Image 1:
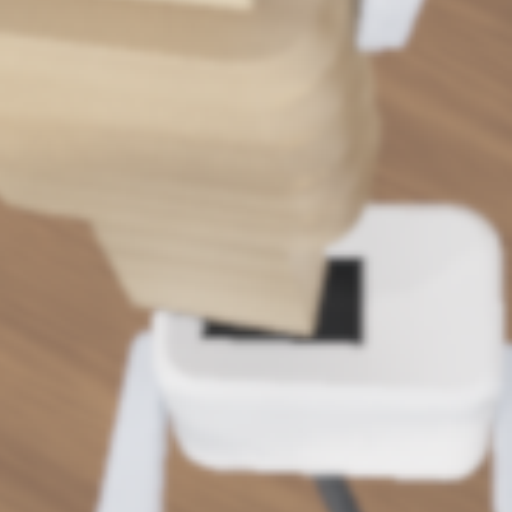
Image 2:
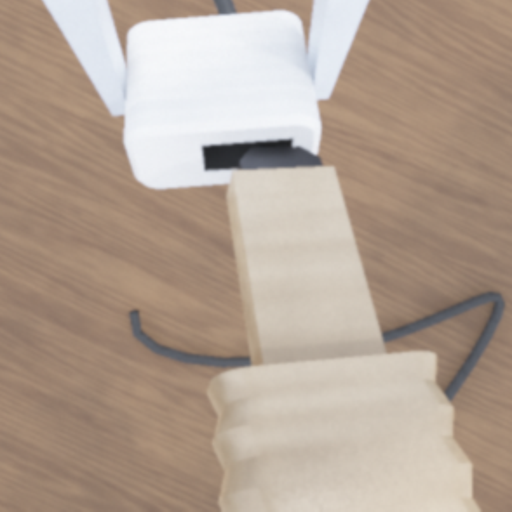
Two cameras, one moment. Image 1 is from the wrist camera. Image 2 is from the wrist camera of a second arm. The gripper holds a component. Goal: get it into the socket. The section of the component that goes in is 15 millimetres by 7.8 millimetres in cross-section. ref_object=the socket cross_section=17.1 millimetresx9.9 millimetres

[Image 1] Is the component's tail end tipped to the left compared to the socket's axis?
yes
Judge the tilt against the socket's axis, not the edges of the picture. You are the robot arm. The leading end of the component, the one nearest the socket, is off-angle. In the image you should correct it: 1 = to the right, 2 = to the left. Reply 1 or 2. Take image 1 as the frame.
2
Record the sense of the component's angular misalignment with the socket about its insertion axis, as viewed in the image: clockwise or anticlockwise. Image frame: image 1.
clockwise
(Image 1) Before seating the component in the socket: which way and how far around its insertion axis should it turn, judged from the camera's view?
counterclockwise 9.3°
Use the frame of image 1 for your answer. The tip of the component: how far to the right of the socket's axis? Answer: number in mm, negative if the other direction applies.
-5
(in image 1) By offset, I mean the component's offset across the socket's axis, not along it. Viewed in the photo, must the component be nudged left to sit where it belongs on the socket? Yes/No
No
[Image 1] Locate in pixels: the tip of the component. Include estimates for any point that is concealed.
(237, 299)
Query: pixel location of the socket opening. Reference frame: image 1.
(283, 298)
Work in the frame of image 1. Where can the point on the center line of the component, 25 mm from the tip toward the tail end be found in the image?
(202, 207)
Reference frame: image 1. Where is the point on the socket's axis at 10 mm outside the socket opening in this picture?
(279, 261)
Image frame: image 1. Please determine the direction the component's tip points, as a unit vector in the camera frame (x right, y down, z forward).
[0.20, 0.49, 0.85]
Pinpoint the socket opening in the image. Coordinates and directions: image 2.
(247, 155)
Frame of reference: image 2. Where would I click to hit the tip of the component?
(273, 154)
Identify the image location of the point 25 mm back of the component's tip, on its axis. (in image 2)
(300, 280)
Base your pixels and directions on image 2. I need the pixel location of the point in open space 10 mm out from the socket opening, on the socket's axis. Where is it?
(252, 202)
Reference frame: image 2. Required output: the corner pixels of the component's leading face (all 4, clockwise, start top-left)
(250, 148), (300, 146), (295, 160), (246, 162)
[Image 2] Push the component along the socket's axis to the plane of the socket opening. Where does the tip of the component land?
(273, 152)
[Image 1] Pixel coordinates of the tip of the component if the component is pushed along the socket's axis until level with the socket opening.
(237, 301)
